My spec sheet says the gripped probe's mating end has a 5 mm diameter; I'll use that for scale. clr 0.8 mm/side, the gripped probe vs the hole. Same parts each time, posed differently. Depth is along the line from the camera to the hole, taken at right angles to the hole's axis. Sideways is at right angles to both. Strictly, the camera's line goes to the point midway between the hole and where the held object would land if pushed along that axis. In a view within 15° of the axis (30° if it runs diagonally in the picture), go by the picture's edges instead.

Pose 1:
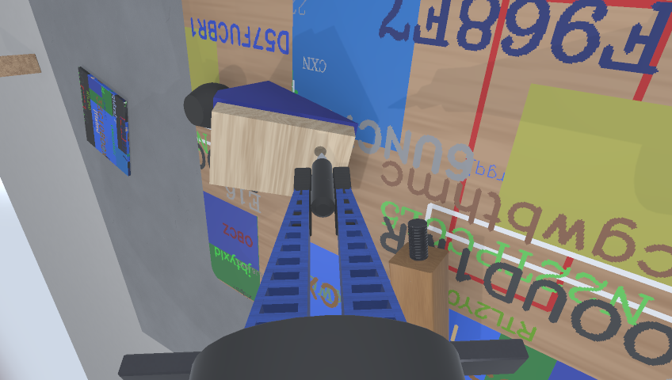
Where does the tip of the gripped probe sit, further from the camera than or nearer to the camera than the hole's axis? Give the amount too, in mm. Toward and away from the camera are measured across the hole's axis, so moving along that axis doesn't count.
nearer, 5.1 mm

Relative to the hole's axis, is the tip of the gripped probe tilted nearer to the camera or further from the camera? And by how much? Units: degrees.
further, 4.0 deg

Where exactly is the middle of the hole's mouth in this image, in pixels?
[320, 151]

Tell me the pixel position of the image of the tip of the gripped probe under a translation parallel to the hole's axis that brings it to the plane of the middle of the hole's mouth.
[321, 143]

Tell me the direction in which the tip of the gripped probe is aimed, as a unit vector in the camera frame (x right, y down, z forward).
[-0.04, -0.50, 0.87]

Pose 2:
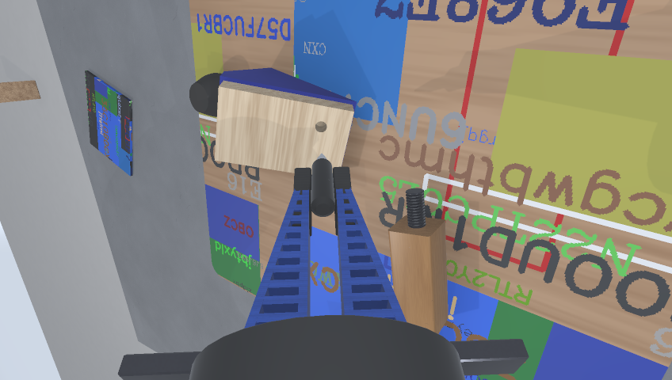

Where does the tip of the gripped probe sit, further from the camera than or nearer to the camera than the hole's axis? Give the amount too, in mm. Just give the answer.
further, 3.6 mm

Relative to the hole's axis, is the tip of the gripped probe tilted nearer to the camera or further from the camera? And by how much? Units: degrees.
further, 0.5 deg

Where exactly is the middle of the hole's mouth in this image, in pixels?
[321, 126]

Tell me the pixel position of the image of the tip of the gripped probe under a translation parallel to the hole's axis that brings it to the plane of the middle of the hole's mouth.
[321, 132]

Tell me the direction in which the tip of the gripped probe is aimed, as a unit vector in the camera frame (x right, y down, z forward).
[-0.04, -0.49, 0.87]

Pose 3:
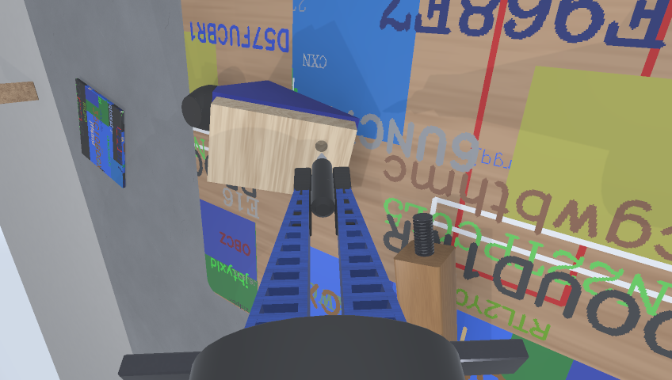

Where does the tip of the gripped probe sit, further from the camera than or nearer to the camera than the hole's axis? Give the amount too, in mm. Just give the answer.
0.0 mm

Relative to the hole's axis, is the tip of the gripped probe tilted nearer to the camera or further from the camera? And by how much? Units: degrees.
0.0 deg

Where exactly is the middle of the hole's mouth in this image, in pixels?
[321, 146]

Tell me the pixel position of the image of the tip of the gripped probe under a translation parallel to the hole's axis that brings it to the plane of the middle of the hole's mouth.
[321, 146]

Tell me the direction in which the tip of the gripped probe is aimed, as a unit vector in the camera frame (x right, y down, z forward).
[-0.04, -0.50, 0.87]

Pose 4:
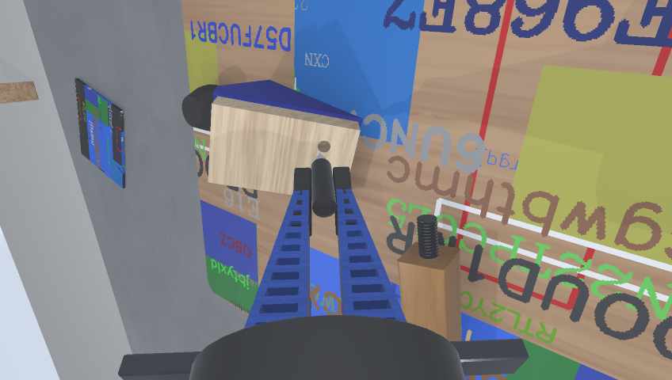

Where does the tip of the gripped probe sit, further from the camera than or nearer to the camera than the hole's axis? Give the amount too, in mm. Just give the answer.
further, 0.9 mm

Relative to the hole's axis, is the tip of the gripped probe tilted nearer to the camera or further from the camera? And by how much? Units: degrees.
nearer, 0.1 deg

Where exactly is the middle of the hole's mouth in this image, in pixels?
[324, 146]

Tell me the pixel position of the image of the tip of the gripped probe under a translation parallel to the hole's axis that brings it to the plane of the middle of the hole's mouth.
[319, 148]

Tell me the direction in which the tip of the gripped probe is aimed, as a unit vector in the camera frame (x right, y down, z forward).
[-0.07, -0.50, 0.86]

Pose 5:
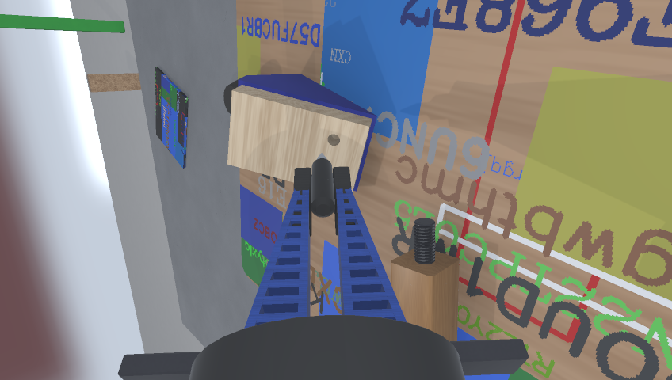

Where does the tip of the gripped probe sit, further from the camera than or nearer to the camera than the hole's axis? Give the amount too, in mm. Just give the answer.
further, 4.2 mm

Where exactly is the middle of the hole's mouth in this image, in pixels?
[333, 139]

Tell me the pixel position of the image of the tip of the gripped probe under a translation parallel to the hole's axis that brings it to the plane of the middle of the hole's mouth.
[326, 144]

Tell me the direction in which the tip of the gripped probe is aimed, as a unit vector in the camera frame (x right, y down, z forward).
[-0.04, -0.50, 0.87]

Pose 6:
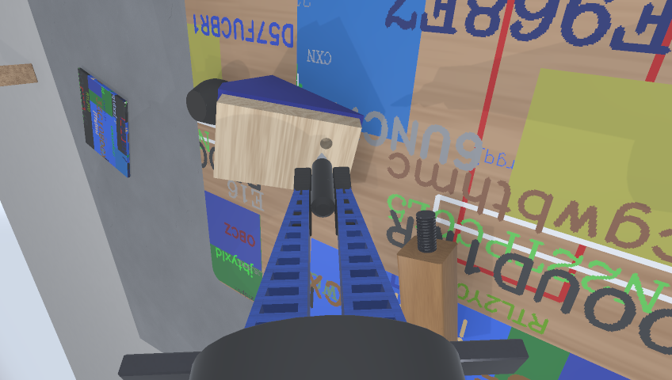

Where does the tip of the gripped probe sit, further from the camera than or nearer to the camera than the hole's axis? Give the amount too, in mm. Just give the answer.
nearer, 0.2 mm

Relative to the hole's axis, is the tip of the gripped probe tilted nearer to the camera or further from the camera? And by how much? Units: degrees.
further, 2.6 deg

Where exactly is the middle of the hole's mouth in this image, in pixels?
[326, 143]

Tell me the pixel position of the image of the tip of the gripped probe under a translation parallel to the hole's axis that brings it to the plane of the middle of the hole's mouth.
[321, 143]

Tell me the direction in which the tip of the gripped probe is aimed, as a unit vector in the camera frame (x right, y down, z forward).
[-0.04, -0.50, 0.87]

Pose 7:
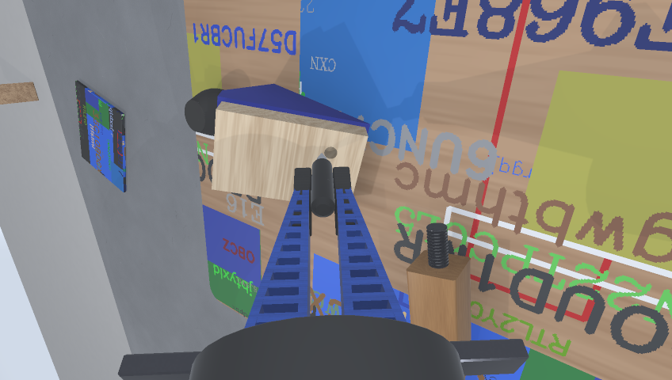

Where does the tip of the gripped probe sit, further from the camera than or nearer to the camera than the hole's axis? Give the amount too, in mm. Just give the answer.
further, 0.1 mm

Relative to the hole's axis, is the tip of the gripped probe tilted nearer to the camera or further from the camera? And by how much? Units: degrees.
0.0 deg

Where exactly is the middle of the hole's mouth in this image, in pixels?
[330, 152]

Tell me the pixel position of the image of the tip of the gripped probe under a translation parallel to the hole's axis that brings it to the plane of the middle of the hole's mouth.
[321, 153]

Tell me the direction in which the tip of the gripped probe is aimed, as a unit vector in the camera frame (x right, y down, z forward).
[-0.04, -0.50, 0.87]
